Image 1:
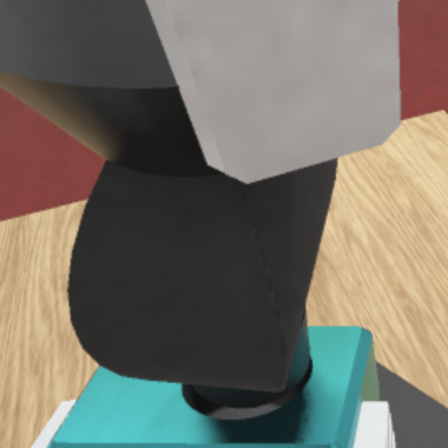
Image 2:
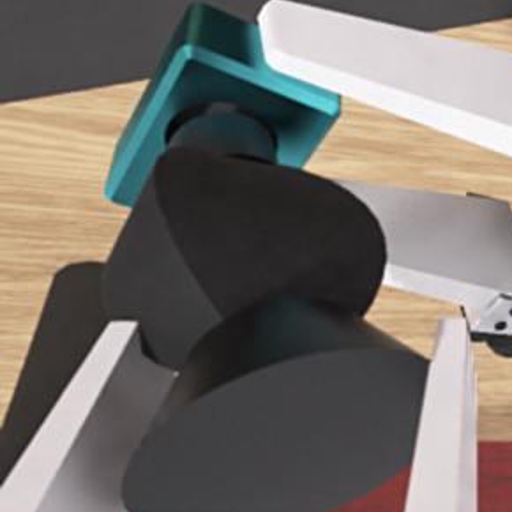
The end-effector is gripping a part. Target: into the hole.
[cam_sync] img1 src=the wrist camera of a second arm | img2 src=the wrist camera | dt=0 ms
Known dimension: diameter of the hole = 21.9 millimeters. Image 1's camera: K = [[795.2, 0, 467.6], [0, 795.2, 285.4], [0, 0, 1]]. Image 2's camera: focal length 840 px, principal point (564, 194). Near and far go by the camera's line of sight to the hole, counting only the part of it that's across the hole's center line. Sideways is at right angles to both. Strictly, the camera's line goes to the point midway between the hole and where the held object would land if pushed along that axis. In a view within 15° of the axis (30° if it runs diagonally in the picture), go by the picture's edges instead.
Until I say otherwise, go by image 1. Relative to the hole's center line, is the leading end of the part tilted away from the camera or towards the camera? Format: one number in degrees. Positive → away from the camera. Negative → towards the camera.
15
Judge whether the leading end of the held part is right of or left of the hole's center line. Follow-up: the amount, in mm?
0.7 mm right
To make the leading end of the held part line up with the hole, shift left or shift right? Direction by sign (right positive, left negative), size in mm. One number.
-0.7
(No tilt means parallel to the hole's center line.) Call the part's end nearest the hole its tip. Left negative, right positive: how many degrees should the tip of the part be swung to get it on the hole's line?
2°
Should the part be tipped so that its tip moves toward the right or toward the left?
Its tip should move toward the right.
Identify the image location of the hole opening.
(248, 374)
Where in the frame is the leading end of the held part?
(249, 360)
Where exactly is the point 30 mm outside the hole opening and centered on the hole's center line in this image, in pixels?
(210, 220)
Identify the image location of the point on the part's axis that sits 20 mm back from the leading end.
(234, 280)
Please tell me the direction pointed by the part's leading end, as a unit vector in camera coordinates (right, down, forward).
[-0.09, 0.67, 0.74]
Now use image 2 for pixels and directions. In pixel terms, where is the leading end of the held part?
(219, 149)
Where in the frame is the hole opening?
(222, 143)
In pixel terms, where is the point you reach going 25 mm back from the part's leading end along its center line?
(243, 237)
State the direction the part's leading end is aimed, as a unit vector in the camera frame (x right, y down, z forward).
[-0.42, -0.69, 0.59]
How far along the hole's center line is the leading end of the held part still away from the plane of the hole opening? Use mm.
2.6 mm
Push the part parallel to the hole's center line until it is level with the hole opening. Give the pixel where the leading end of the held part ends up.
(221, 140)
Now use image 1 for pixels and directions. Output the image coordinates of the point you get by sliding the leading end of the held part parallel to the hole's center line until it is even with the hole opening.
(252, 372)
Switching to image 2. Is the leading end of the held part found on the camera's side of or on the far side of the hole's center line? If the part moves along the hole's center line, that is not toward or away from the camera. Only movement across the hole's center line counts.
Camera's side
